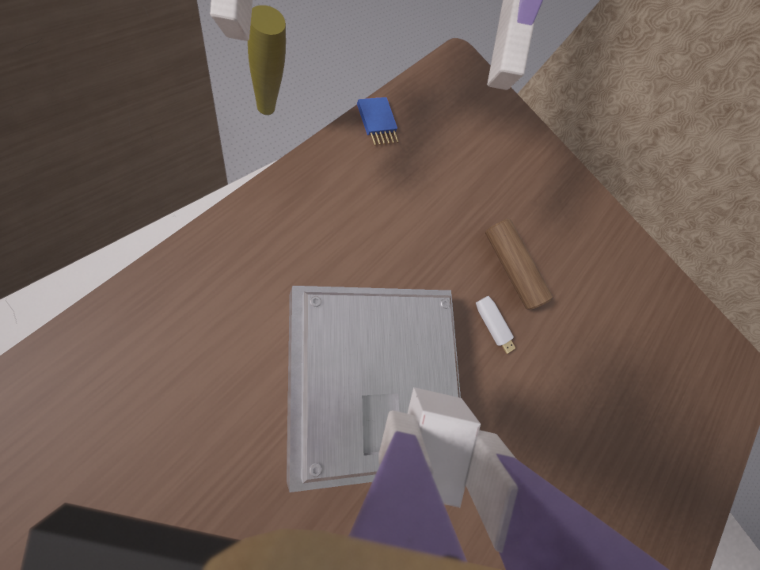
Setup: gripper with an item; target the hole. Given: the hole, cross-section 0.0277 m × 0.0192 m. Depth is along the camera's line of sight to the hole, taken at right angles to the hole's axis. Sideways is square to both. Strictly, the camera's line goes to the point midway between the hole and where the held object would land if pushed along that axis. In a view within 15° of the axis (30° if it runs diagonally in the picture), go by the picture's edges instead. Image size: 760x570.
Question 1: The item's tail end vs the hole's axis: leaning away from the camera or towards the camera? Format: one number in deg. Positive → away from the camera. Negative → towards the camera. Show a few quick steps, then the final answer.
Leading end at x=428, y=426
20 mm back along its center line: x=438, y=451
If it were straight, that would be at x=454, y=433
The difference has a component of 9.6 px towards the camera
At about 2.83 px/mm, that's 9.6 / 2.83 = 3.4 mm
Its tail end leans asin(3.4 / 20) = 10° that way, so its leading end points away from the camera
So: -10

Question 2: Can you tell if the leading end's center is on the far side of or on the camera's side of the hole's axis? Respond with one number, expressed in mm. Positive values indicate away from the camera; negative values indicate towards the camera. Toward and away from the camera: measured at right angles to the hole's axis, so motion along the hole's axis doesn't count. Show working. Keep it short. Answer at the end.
Leading end at x=428, y=426, hole at x=381, y=423
Gap along the axis ≈ 49.9 mm
Pushed straight in, it lands at x=387, y=415
Its miss has a component of 3.9 px away from the camera
Scale that way ≈ 1.92 px/mm
Offset = 3.9 / 1.92 = 2.0 mm
So: 2.0

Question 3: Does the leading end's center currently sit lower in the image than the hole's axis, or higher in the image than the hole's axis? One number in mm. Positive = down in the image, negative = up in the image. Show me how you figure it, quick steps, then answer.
Leading end at x=428, y=426, hole at x=381, y=423
Gap along the axis ≈ 49.9 mm
Pushed straight in, it lands at x=387, y=415
Its miss has a component of 9.3 px up in the image
Scale that way ≈ 2.13 px/mm
Offset = 9.3 / 2.13 = 4.4 mm
So: -4.4

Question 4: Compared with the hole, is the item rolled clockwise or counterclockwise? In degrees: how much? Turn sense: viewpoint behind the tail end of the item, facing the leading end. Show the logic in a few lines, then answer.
Across its leading end, its midline runs from x=407, y=421 to x=450, y=431
Matched to the hole, that would run from x=406, y=426 to x=450, y=426
So it's rolled about 13° clockwise
So: Clockwise, 13°
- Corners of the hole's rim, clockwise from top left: x=361, y=395, x=398, y=393, x=401, y=451, x=363, y=455
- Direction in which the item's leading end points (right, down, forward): [-0.02, -0.02, 1.00]
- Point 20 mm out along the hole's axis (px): x=394, y=428
